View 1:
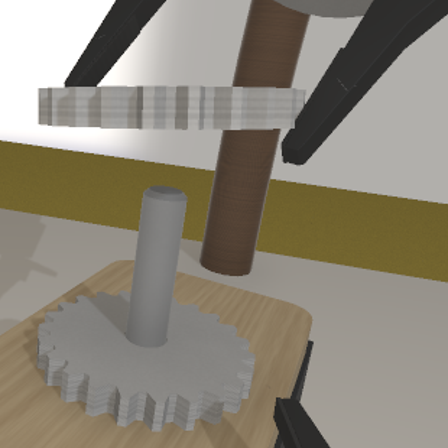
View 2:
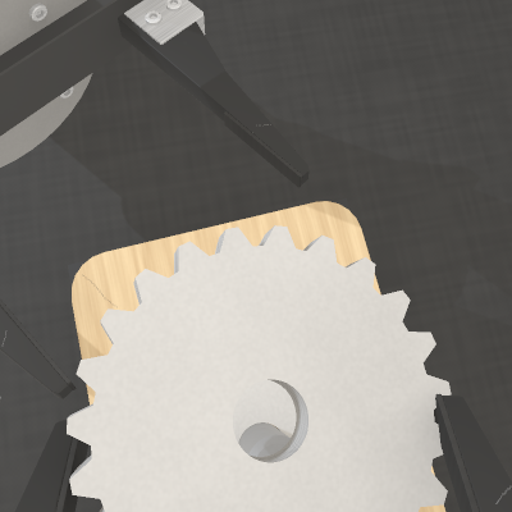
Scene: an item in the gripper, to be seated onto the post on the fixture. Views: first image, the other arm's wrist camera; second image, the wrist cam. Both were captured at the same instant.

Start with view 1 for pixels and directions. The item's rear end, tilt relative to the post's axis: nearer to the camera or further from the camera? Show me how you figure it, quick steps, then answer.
If it were straight, the item would be seen about 83° from end-on
It's seen about 88° from end-on
Its rear end leans 88 - 83 = 5° further from the camera, so its leading end points nearer to the camera
Answer: further
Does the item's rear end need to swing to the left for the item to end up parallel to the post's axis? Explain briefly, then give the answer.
Leading end at (167, 124)
10 mm back along its center line: (168, 79)
If it were straight, that would be at (173, 79)
The difference has a component of 4.8 px to the left
At about 4.53 px/mm, that's 4.8 / 4.53 = 1.1 mm
Its rear end leans asin(1.1 / 10) = 6° that way, so its leading end points to the right
Answer: no
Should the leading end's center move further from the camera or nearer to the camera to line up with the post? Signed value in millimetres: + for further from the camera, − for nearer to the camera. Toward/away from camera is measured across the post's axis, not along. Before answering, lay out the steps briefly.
Leading end at (167, 124), post at (166, 190)
Gap along the axis ≈ 17.5 mm
Pushed straight on, it lands at (157, 198)
Its miss has a component of 9.9 px nearer to the camera
Scale that way ≈ 1.0 px/mm
Offset = 9.9 / 1.0 = 9.9 mm
Answer: 9.9
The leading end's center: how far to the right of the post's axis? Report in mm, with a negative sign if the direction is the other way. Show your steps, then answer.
Leading end at (167, 124), post at (166, 190)
Gap along the axis ≈ 17.5 mm
Pushed straight on, it lands at (157, 198)
Its miss has a component of 7.6 px to the left
Scale that way ≈ 4.15 px/mm
Offset = 7.6 / 4.15 = 1.8 mm
Answer: -1.8
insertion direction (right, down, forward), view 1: [-0.10, 0.96, 0.27]
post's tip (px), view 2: (277, 469)
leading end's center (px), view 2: (260, 417)
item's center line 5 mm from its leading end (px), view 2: (267, 419)
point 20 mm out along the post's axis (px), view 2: (288, 484)
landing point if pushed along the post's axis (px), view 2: (254, 413)
